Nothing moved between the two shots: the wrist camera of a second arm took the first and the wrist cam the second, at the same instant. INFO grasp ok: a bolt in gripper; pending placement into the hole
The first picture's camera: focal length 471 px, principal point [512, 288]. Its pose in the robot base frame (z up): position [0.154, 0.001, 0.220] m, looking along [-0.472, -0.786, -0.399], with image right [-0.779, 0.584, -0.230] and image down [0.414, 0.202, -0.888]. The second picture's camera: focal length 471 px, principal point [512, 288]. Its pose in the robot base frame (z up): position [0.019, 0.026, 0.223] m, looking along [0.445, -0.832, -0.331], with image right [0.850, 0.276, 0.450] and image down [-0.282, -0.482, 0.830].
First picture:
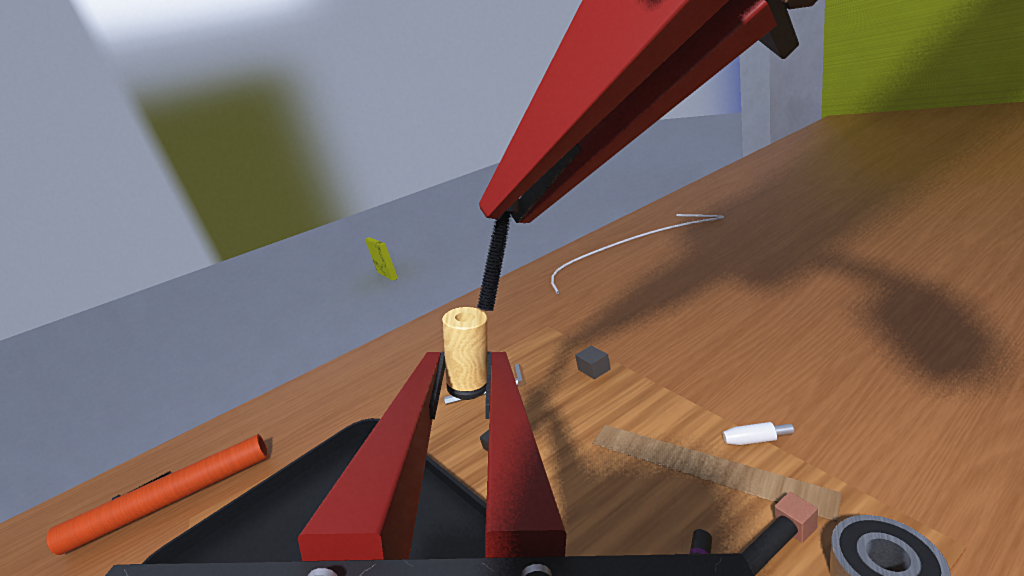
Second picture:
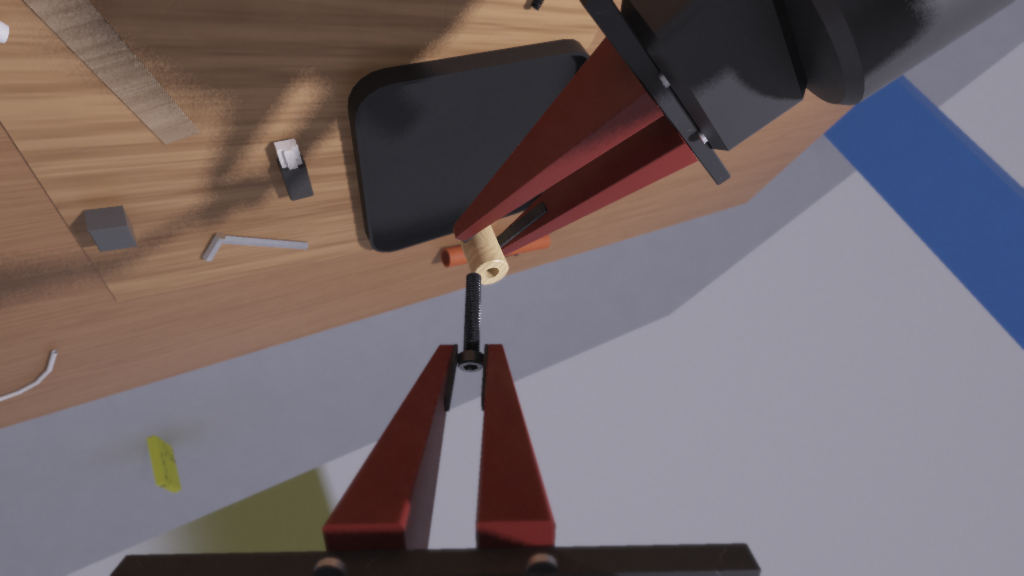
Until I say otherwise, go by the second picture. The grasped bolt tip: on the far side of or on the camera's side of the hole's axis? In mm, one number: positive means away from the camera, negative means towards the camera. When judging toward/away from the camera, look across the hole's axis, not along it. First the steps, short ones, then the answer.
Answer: The second picture: tip at [473, 276], hole at [491, 273]
The first picture: tip at [485, 308], hole at [465, 316]
Let g be the gap along the axis, d the offset away from the second picture's camera, and s the offset to the right in the second picture
s ≈ -6.7 mm
In the second picture it looks -1.3 mm out along the axis: 0.82 g + 0.58 d + 0.01 s = -1.3
In the first picture it looks 6.9 mm across the axis (right is positive): -0.8 d - 0.6 s = 6.9
Solving: g = 1.0 mm, d = -3.6 mm
Final answer: -3.6

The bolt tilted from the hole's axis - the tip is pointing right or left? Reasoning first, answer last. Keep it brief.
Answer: Tip at [473, 276]
30 mm back along its center line: [471, 346]
If it were straight, that would be at [498, 341]
The difference has a component of 26.7 px left
At about 2.85 px/mm, that's 26.7 / 2.85 = 9.4 mm
Its rear end leans asin(9.4 / 30) = 18° that way, so its tip points right
Final answer: Right
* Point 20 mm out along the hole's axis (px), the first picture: [463, 260]
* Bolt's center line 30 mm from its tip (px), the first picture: [502, 220]
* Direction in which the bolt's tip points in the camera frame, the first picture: [-0.20, 0.96, 0.18]
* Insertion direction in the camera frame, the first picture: [-0.01, 0.90, 0.43]
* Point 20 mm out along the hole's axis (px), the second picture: [507, 314]
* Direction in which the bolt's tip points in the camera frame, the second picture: [-0.02, -0.83, 0.55]
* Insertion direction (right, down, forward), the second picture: [-0.33, -0.78, 0.54]
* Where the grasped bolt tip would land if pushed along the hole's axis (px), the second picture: [473, 274]
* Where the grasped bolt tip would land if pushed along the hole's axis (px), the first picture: [485, 311]
